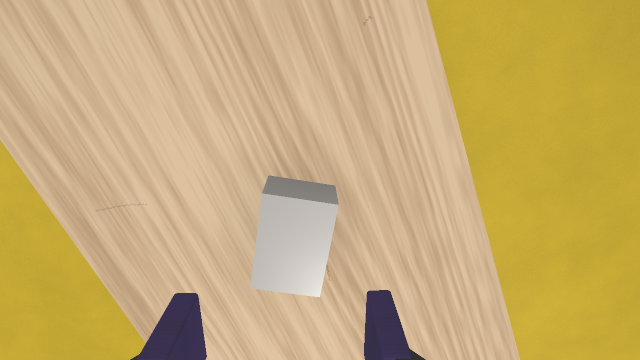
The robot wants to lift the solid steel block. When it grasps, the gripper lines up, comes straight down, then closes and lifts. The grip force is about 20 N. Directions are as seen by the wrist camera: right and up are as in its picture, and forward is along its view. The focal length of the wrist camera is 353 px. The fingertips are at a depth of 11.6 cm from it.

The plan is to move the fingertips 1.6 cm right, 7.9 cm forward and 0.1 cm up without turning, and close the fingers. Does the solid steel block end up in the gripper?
No

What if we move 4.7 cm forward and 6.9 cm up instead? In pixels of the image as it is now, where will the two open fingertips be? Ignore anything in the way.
(236, 134) and (352, 133)

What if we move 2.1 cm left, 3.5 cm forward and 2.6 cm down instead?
(182, 352) and (306, 350)

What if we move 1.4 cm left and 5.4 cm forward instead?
(211, 279) and (321, 277)

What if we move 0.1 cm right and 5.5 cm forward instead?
(242, 278) and (352, 277)

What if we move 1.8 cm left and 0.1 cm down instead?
(148, 328) and (311, 325)
